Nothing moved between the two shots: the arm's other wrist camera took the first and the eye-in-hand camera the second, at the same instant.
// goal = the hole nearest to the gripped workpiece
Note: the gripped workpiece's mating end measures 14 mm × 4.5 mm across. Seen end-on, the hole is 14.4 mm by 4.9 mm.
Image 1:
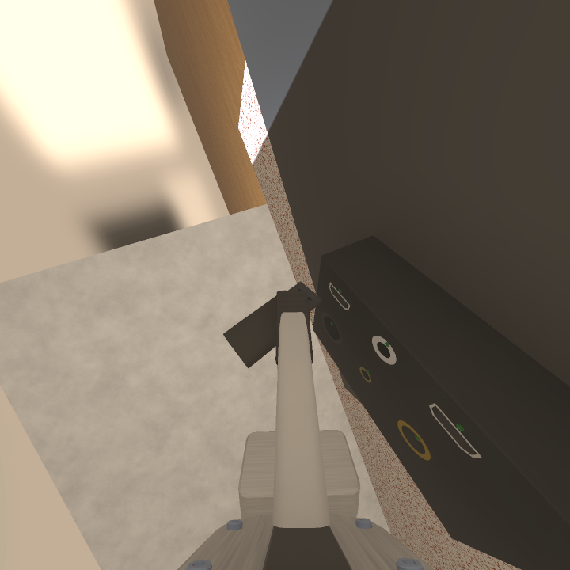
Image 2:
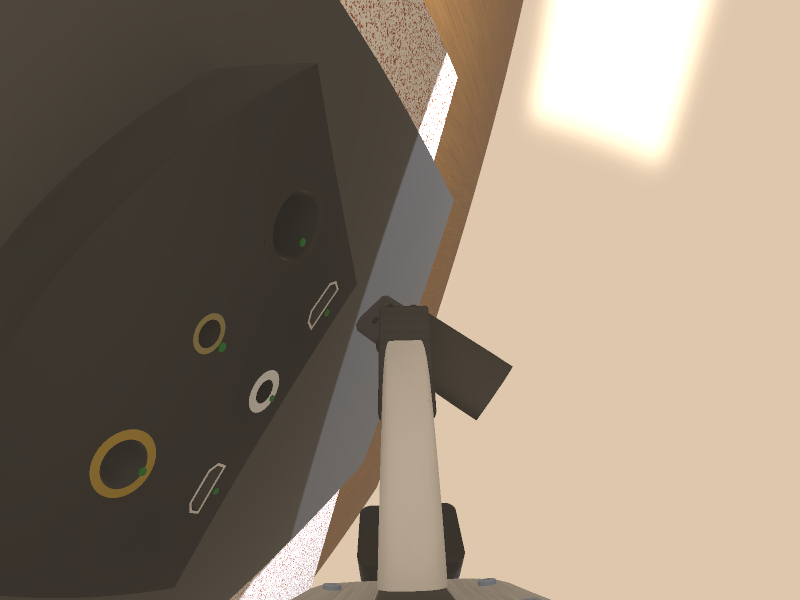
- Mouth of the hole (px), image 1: (338, 297)
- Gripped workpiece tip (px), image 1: (310, 292)
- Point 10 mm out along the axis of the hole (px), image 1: (321, 305)
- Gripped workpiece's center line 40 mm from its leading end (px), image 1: (240, 346)
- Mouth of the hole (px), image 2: (322, 302)
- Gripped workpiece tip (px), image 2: (371, 310)
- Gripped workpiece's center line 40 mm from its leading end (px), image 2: (487, 387)
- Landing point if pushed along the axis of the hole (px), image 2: (336, 296)
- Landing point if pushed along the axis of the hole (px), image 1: (332, 282)
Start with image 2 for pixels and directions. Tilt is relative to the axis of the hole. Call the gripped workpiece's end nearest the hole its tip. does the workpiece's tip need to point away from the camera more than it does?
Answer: no
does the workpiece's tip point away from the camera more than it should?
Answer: yes
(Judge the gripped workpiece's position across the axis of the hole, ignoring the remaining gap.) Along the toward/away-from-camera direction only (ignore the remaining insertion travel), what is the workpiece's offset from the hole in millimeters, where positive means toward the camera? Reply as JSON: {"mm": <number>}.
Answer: {"mm": -6.9}
